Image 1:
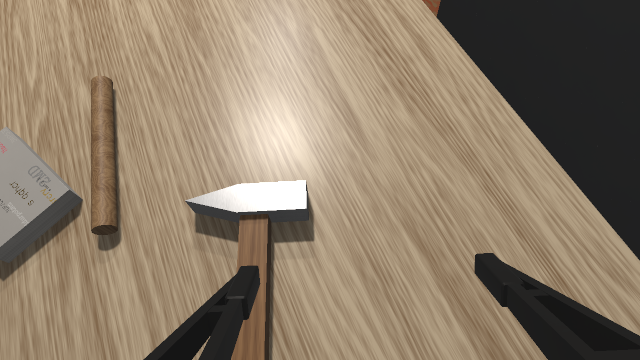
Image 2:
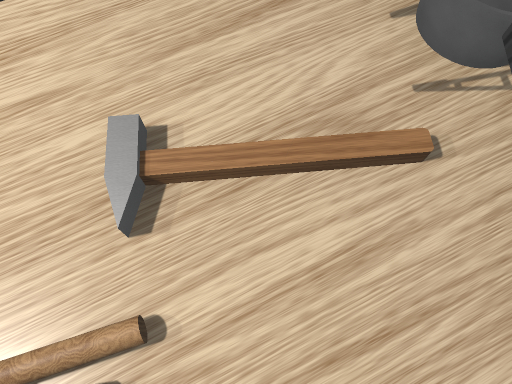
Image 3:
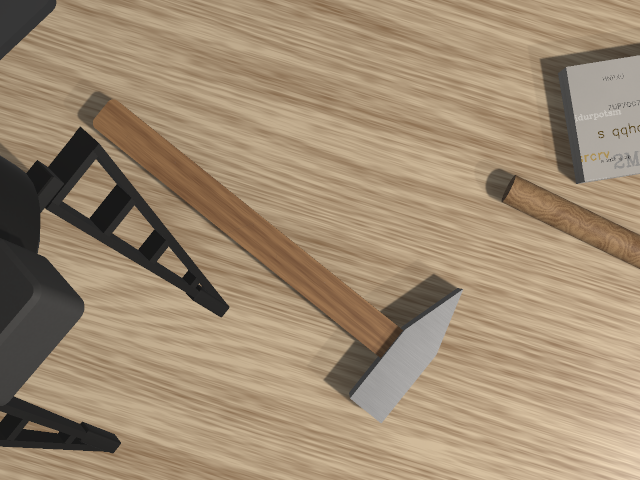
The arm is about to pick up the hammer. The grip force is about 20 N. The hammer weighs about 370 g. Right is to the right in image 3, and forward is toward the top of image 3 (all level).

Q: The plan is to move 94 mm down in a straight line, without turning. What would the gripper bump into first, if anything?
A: Nothing
